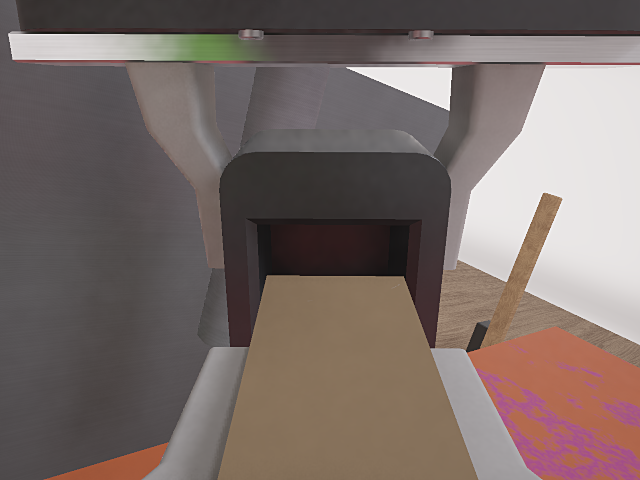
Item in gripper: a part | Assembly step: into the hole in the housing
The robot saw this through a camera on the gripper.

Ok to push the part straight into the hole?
Yes. It's lined up and straight, so push it straight in.
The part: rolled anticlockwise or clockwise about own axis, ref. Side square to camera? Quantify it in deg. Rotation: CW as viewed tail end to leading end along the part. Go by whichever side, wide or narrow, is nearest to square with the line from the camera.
3 deg clockwise
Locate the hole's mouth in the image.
[332, 297]
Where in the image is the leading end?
[334, 332]
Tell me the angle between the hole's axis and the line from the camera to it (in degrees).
28
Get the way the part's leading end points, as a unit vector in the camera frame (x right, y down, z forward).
[0.01, -0.35, 0.94]
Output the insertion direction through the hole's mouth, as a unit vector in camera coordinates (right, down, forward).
[0.01, -0.35, 0.94]
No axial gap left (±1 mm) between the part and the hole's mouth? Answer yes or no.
No
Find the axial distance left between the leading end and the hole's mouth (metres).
0.0136
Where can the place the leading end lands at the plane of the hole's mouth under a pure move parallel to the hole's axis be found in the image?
[332, 297]
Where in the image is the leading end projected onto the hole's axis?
[334, 332]
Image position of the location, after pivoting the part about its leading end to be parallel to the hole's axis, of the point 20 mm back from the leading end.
[337, 405]
